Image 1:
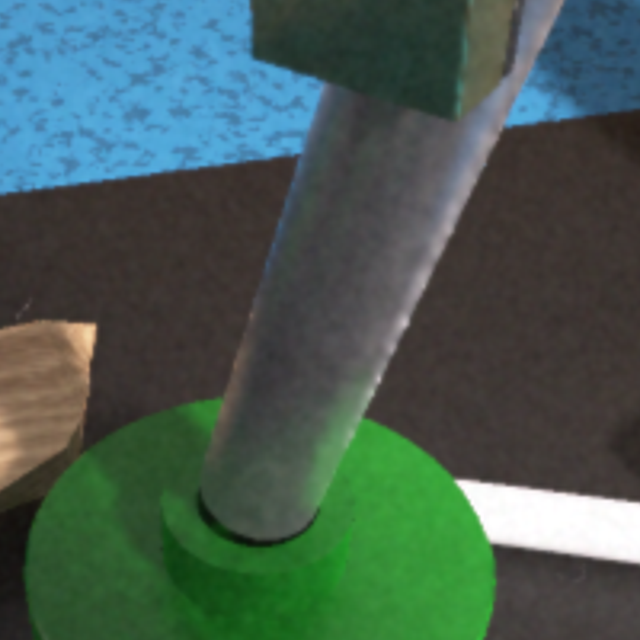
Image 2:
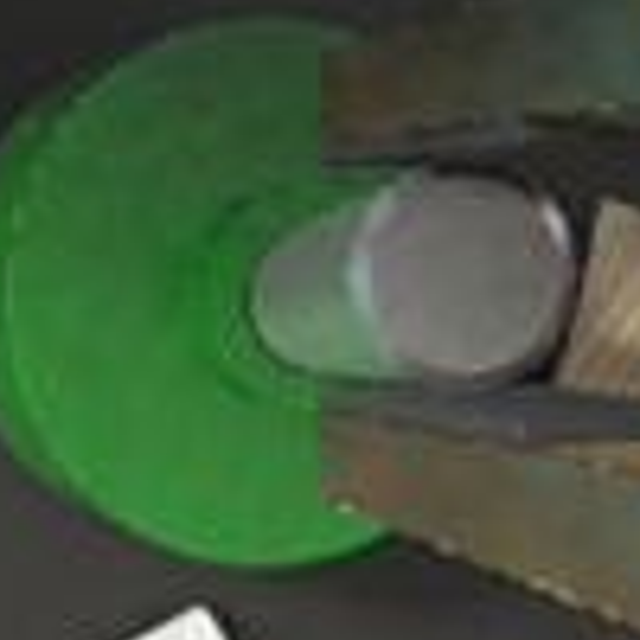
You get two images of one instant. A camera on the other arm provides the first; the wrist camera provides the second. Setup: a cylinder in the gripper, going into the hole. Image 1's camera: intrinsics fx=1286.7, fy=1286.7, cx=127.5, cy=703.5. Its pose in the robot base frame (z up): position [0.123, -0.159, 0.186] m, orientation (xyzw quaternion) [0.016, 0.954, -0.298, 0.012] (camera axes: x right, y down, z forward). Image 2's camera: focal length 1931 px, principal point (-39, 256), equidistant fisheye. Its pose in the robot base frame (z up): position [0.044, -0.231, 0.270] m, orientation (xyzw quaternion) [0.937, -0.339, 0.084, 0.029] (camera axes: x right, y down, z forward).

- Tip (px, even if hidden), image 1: (257, 492)
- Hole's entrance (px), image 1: (257, 501)
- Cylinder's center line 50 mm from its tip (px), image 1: (360, 234)
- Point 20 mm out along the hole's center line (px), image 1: (265, 394)
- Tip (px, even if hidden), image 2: (320, 298)
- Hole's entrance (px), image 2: (314, 299)
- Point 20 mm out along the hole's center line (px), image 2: (376, 302)
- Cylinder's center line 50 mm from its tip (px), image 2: (383, 288)
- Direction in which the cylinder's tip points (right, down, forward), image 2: [0.06, 0.04, 1.00]
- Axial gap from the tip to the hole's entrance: 1.9 mm
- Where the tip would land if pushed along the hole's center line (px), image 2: (314, 298)
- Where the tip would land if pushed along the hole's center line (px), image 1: (257, 501)

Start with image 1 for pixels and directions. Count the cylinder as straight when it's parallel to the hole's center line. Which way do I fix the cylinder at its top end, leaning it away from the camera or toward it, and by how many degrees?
Away from the camera, 9°

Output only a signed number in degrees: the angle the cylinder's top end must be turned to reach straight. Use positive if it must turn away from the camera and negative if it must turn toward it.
9

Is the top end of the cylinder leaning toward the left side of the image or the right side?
Right side

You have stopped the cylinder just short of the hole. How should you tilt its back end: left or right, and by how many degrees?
Left, 10°

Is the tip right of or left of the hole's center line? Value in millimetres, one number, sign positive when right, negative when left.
-0.1
